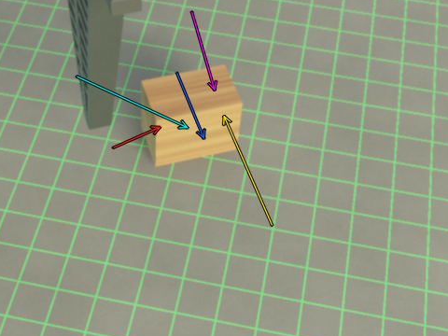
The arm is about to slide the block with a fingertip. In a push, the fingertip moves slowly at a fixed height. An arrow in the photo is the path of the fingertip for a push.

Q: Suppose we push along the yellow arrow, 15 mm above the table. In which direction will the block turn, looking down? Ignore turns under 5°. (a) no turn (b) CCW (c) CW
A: b
